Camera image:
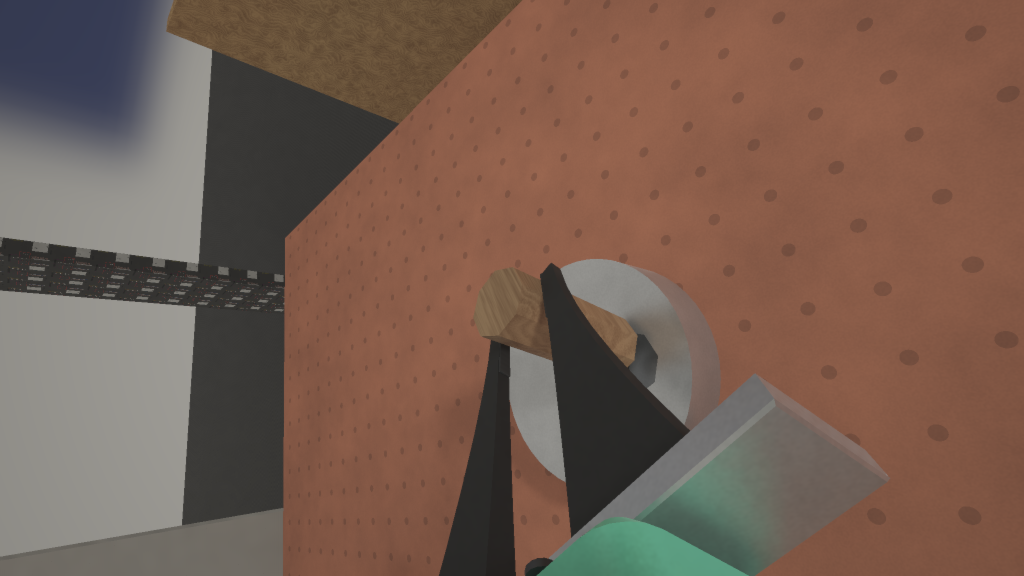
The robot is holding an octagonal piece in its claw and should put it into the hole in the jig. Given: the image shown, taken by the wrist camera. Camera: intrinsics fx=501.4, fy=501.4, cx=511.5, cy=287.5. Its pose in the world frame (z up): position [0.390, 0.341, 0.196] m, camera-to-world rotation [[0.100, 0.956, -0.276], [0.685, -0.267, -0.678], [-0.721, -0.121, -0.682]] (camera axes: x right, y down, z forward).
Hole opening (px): (629, 363)
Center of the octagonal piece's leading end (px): (611, 348)
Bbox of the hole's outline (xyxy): [603, 331, 657, 395]
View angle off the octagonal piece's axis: 42 degrees
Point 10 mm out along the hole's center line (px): (615, 362)
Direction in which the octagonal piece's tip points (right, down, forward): [0.75, 0.32, 0.57]
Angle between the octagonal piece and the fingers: 68 degrees
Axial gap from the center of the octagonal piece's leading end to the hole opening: 5.4 mm
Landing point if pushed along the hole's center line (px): (619, 348)
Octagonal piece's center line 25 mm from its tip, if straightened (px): (575, 345)
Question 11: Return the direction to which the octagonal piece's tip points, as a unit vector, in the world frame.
[0.23, 0.04, -0.97]
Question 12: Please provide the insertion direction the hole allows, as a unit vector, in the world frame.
[0.00, 0.00, -1.00]
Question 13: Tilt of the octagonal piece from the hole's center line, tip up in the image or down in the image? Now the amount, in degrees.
12 degrees down
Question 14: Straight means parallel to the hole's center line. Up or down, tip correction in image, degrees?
Up 12°
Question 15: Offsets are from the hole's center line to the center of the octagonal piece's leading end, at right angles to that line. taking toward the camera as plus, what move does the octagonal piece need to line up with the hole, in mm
+5.4 mm
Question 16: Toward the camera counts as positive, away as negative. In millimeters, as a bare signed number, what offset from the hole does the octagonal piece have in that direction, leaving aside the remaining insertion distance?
-5.4
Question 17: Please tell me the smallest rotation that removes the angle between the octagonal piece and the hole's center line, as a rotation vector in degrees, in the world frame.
[-2, 13, 0]
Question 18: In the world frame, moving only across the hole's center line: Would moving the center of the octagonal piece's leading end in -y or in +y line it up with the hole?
+y
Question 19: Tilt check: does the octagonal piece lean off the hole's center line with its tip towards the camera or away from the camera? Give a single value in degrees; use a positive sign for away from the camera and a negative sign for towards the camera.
-5
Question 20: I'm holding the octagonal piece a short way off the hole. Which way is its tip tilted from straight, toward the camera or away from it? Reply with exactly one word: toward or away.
toward
